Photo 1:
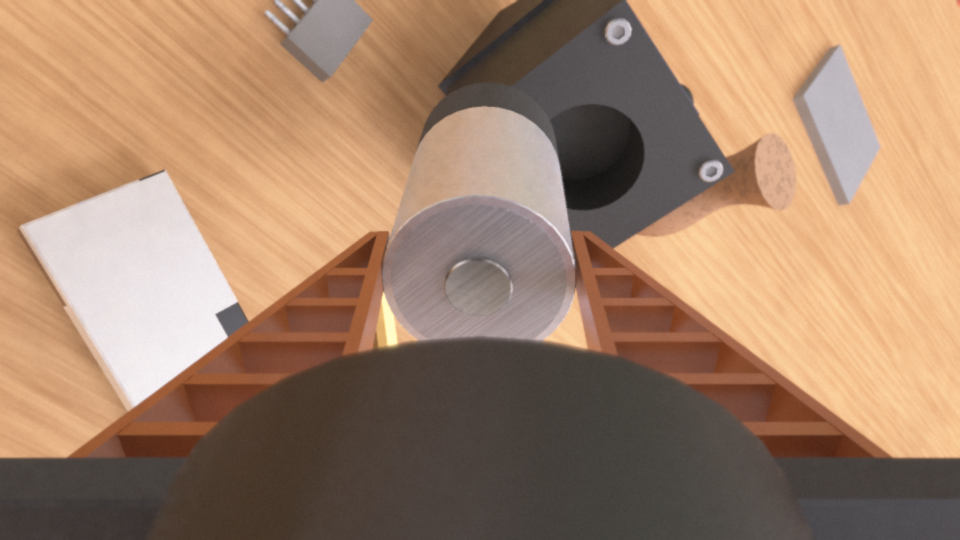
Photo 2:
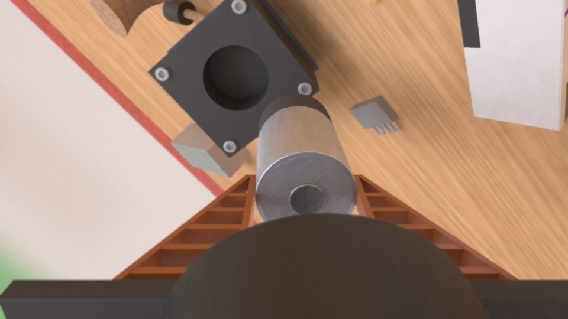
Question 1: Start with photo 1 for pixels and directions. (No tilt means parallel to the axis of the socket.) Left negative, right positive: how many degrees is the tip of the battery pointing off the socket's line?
2°

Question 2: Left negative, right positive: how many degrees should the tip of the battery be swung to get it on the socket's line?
-2°

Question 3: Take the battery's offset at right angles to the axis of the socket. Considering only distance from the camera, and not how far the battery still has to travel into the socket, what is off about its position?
It is too close to the camera

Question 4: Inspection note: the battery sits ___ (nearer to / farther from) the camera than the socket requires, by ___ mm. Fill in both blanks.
Nearer to, 21.4 mm

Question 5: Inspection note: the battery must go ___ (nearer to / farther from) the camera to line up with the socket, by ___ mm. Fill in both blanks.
Farther from, 21.4 mm

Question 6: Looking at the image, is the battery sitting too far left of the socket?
Yes

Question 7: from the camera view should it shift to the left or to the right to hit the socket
to the right
